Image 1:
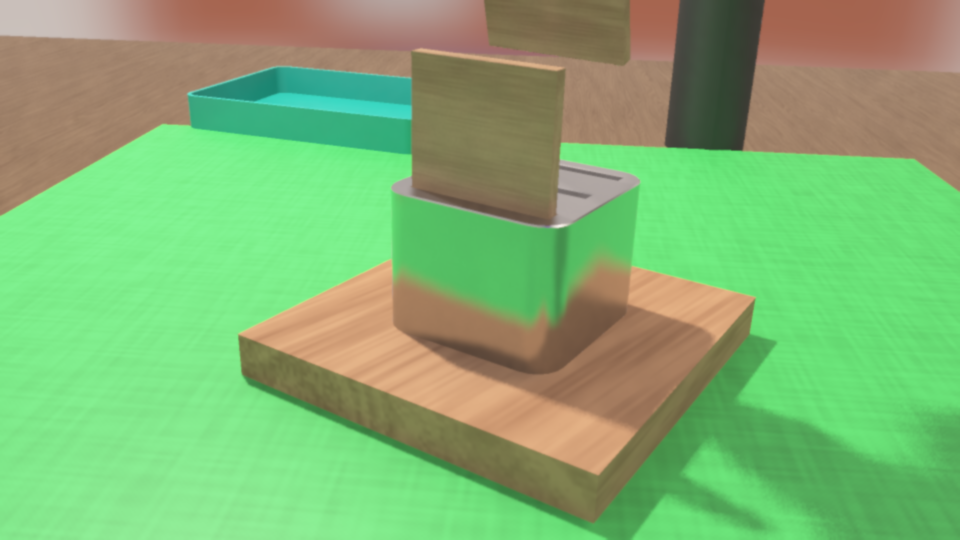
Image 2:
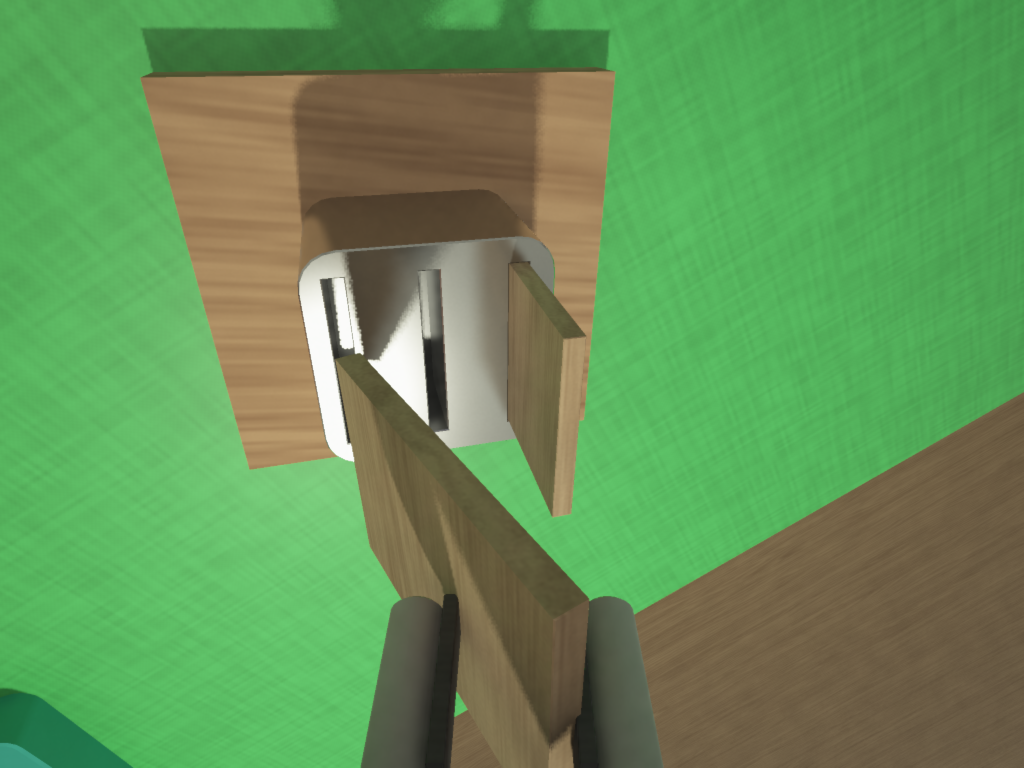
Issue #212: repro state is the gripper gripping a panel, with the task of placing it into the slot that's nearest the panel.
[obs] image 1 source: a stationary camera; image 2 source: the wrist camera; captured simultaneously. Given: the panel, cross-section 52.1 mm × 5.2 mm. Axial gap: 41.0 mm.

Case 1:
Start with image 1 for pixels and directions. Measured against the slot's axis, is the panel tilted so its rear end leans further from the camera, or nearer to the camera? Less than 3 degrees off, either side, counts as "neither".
nearer
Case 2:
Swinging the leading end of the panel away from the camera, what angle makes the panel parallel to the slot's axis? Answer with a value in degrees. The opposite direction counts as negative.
-17
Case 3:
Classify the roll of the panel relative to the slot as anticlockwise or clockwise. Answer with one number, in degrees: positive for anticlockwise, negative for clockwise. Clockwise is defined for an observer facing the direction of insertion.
1
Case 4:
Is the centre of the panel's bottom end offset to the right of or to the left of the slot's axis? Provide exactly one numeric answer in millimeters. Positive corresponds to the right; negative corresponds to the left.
-1.7
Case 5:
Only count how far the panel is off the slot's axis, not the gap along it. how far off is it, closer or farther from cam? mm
closer, 2.2 mm
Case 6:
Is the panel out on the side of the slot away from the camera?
No
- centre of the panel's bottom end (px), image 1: (557, 52)
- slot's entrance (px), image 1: (555, 165)
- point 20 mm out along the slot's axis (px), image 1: (558, 111)
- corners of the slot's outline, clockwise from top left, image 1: (490, 155), (498, 151), (623, 176), (617, 180)
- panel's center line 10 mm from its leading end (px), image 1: (555, 25)
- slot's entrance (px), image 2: (345, 367)
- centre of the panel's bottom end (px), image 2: (364, 457)
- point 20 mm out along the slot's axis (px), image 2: (348, 406)
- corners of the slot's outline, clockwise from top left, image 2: (321, 280), (343, 278), (366, 441), (348, 444)
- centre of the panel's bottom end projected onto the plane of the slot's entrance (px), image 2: (356, 367)
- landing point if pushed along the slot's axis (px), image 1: (550, 166)
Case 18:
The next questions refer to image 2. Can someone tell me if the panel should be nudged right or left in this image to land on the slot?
It should be nudged left.
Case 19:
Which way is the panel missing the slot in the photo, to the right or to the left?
It's missing it to the right.
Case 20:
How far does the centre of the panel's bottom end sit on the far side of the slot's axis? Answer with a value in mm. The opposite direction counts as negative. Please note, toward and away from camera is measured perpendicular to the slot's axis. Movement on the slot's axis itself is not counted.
0.3
